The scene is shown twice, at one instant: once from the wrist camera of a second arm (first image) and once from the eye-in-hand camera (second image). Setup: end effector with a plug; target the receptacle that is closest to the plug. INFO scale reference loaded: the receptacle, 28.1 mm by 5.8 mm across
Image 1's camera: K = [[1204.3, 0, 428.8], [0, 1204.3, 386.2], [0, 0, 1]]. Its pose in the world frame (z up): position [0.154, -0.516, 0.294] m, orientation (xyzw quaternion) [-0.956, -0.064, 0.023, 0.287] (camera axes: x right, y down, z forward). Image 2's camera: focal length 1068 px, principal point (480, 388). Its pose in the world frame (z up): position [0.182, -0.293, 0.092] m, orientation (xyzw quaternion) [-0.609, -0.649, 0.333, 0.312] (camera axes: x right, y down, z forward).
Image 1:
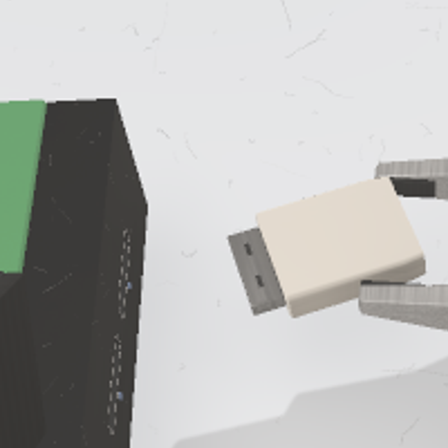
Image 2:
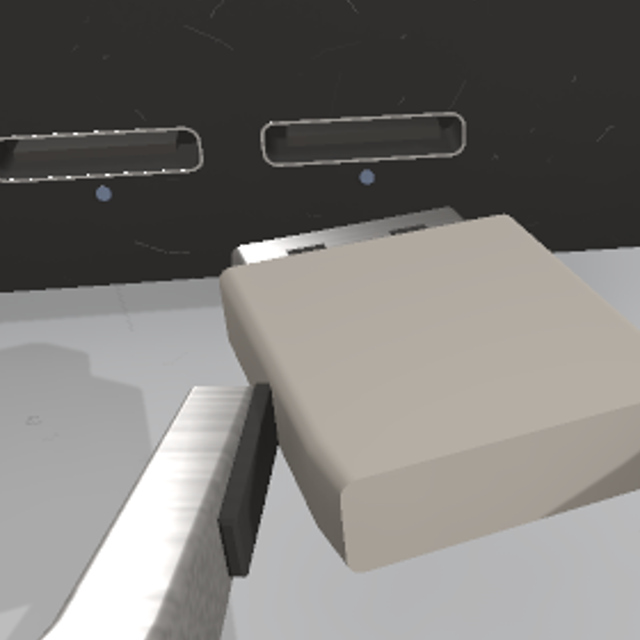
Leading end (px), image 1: (240, 275)
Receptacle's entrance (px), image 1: (124, 273)
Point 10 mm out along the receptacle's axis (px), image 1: (160, 271)
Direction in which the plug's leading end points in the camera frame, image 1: [-0.94, 0.31, -0.14]
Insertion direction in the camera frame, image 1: [-1.00, 0.06, -0.03]
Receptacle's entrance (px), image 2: (364, 139)
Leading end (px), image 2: (348, 244)
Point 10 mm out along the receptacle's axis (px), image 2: (368, 168)
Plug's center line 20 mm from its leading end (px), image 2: (407, 320)
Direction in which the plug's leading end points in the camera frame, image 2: [-0.40, -0.50, 0.77]
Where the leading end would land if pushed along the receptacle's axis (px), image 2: (338, 137)
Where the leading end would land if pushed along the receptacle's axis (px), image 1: (122, 282)
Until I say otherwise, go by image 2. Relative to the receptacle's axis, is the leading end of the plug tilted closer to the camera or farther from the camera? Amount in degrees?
2° farther
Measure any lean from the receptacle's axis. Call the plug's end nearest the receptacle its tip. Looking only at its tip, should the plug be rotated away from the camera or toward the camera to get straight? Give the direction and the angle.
Toward the camera, 2°
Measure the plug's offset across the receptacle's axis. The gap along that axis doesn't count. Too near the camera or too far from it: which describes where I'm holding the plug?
Too near the camera.
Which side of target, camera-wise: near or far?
Near.
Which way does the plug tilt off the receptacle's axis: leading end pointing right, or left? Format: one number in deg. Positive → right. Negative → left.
-16
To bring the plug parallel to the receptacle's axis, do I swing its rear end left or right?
Left
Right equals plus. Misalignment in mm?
-3.7 mm
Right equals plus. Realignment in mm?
3.7 mm
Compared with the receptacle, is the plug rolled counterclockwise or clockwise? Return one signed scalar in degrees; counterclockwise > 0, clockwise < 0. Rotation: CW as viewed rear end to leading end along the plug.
0
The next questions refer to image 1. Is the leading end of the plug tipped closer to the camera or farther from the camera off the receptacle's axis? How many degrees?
8° closer
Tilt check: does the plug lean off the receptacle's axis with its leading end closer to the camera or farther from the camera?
Closer
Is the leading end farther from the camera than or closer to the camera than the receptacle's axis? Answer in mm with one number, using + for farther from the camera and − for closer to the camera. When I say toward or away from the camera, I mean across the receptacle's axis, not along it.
-2.8
